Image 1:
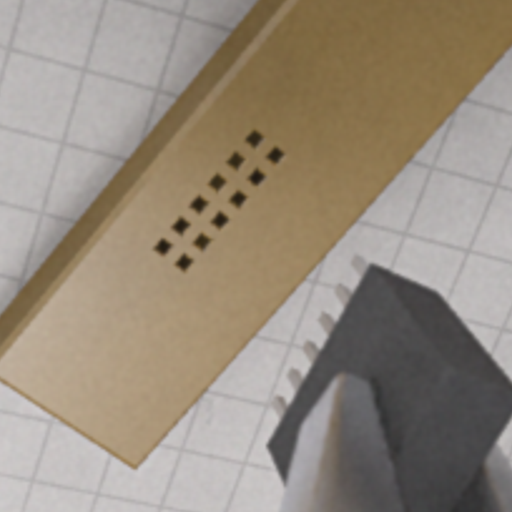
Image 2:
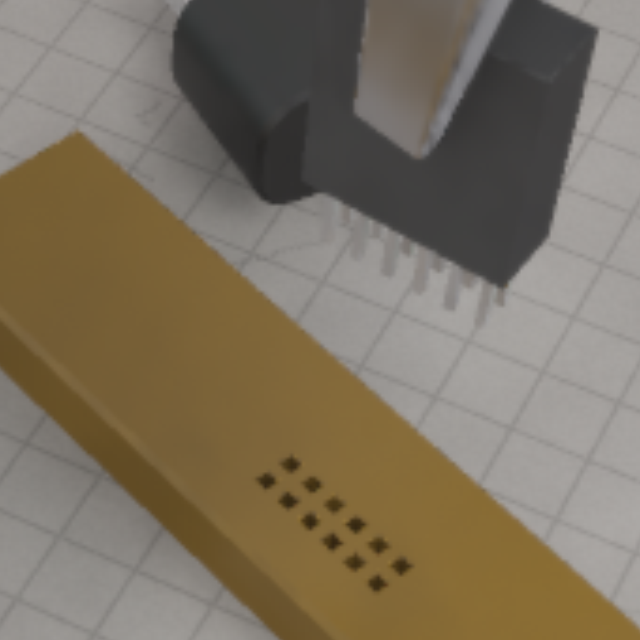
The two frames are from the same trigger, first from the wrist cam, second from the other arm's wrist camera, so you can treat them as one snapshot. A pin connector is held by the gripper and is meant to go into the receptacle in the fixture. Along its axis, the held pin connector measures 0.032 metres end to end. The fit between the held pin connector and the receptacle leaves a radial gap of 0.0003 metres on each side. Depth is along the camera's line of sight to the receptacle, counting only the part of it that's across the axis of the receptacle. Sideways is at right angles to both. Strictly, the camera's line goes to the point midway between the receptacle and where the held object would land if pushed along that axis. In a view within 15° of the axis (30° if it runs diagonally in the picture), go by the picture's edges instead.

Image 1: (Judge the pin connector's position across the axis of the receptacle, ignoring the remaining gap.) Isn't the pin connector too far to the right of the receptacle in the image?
Yes
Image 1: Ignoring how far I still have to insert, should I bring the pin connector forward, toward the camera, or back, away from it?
I should bring it forward.
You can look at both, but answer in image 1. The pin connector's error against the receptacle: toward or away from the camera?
Away
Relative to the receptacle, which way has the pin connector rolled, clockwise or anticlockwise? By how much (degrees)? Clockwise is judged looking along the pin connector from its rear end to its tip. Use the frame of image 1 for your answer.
14 degrees anticlockwise
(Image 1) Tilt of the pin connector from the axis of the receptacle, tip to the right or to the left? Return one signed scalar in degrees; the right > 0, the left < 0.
0
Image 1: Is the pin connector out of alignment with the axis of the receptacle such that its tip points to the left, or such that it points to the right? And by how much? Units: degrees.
0 degrees
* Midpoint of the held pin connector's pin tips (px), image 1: [330, 337]
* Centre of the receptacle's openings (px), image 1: [219, 202]
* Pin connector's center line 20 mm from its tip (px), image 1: [384, 425]
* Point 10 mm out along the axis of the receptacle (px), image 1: [235, 230]
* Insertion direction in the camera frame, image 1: [-0.14, -0.45, 0.88]
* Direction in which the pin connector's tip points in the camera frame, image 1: [-0.14, -0.45, 0.88]
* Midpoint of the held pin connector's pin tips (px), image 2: [413, 270]
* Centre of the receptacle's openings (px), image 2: [333, 521]
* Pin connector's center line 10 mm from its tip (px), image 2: [426, 192]
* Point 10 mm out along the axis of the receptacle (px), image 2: [341, 462]
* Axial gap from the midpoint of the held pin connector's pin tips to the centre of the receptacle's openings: 32.6 mm
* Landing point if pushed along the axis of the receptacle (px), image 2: [376, 484]
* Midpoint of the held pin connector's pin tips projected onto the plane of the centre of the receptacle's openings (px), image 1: [264, 230]
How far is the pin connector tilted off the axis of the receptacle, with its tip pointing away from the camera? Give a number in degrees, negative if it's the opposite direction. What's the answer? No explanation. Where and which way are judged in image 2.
0
